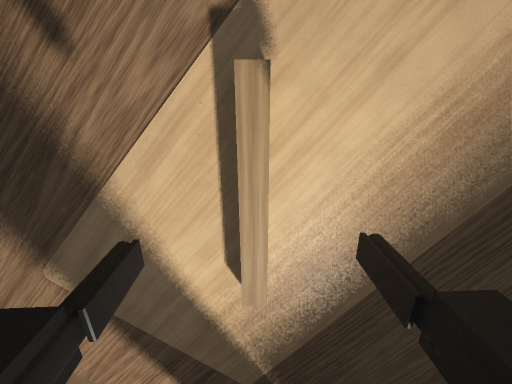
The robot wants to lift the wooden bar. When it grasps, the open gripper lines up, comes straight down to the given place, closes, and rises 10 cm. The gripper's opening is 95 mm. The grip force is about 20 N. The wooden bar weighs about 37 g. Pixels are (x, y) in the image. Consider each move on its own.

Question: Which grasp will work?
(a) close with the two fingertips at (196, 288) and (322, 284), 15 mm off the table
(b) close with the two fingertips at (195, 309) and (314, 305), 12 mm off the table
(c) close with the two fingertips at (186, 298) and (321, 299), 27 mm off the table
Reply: (a)
